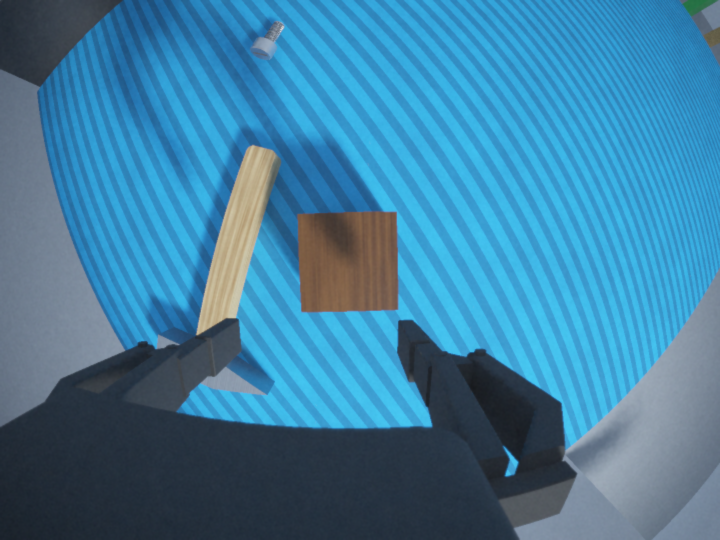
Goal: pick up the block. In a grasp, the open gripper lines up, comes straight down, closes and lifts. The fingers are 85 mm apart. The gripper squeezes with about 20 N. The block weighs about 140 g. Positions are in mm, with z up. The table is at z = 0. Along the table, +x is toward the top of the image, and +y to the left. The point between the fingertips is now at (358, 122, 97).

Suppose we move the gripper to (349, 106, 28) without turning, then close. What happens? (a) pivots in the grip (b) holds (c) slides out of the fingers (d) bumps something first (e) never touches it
e

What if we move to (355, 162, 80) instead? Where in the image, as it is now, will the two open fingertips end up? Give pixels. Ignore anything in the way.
(192, 328) and (323, 333)

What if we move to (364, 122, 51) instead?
(263, 307) and (388, 308)

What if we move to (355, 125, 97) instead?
(235, 340) and (390, 343)

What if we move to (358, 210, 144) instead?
(71, 345) and (197, 365)
